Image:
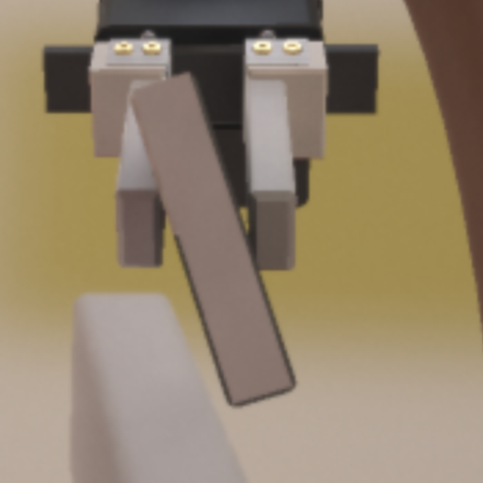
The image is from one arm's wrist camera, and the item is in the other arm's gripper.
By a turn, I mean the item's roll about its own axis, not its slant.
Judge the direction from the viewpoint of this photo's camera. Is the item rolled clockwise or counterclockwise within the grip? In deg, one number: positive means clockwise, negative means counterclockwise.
-18
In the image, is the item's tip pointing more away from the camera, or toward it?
toward
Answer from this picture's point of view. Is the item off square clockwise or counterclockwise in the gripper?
counterclockwise
